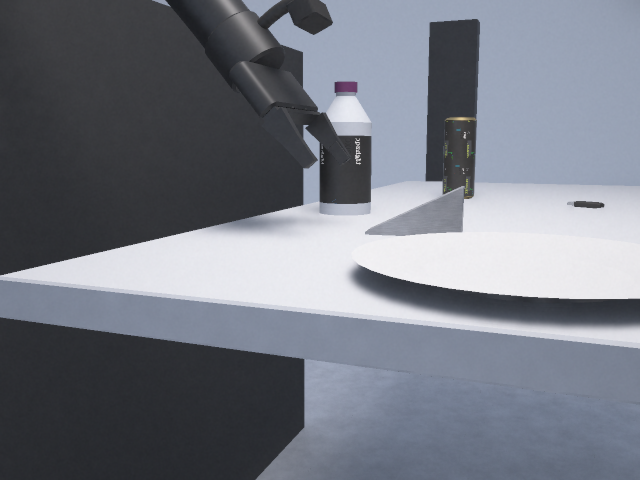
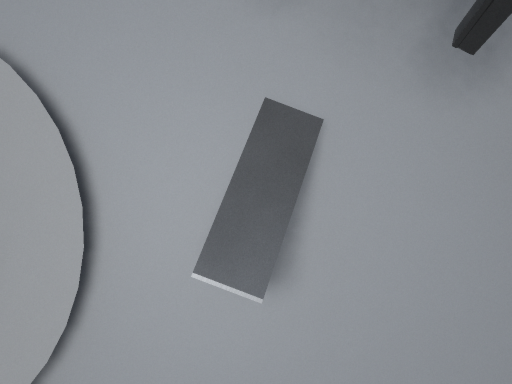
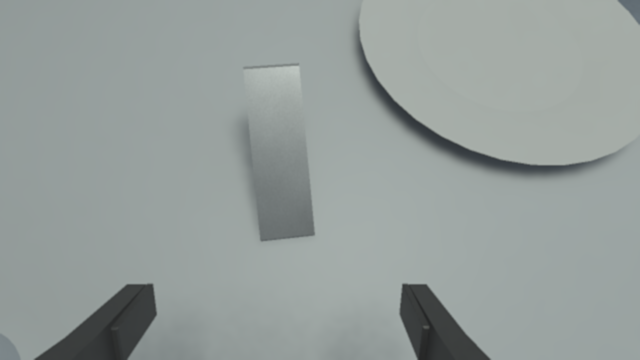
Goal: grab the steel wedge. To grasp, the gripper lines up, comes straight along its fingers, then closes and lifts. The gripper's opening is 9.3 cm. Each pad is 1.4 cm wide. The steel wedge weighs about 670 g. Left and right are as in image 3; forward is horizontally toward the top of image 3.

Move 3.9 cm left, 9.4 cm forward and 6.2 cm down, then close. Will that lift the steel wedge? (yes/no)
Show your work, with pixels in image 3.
Open fingertips: (163, 156) and (305, 158)
Their height above the table: 0.9 cm
Way in: a finger hits the steel wedge at (305, 175).
Answer: no

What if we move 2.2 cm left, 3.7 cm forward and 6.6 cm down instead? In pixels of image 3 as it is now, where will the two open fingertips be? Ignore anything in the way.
(175, 243) and (330, 244)

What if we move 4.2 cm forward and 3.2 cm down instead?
(197, 219) and (376, 220)
